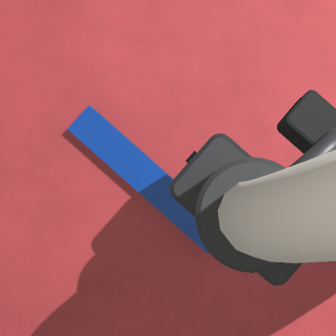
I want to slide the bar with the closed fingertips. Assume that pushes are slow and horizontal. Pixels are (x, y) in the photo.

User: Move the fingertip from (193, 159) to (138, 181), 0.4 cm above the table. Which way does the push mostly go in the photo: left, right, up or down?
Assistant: left

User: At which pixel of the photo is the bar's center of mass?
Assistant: (149, 179)

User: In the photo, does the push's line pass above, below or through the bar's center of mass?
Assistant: Through it

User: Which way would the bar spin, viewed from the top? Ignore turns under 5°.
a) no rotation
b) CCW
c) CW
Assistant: a
